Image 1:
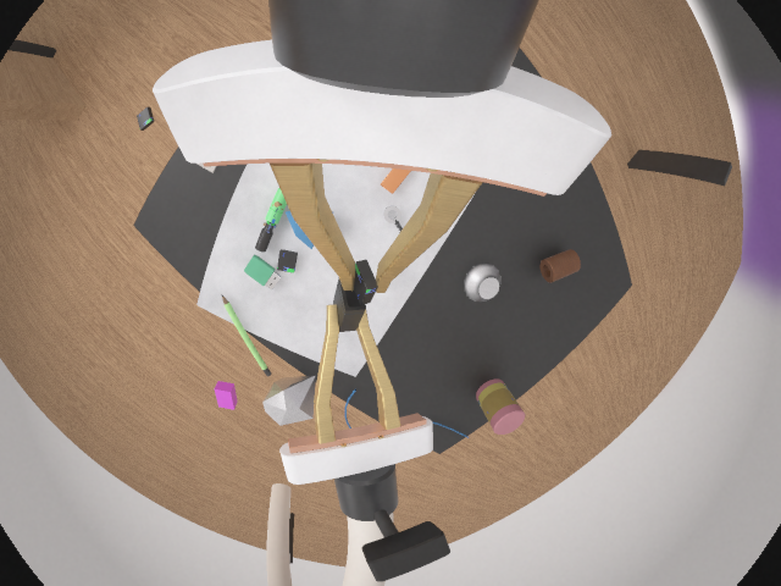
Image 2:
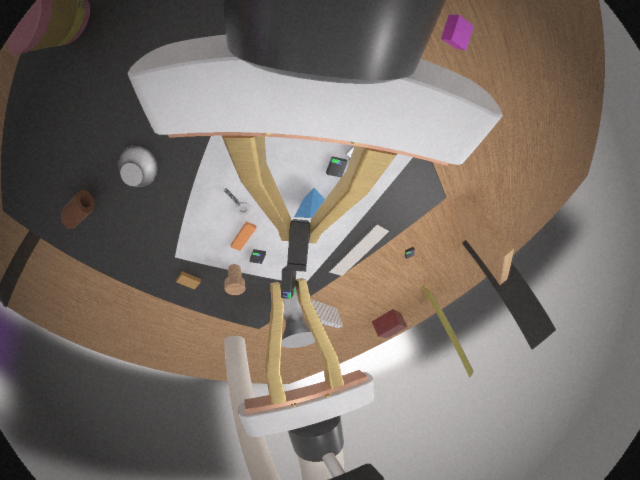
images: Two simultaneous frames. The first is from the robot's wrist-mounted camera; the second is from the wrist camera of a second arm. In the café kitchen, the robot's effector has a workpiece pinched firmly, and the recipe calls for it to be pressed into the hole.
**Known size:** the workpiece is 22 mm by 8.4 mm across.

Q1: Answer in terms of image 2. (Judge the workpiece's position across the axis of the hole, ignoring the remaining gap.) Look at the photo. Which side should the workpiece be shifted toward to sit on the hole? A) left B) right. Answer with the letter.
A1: B

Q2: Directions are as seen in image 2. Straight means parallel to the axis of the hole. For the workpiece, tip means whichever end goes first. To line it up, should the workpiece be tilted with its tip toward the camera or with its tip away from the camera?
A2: Tilt it 4° with its tip toward the camera.
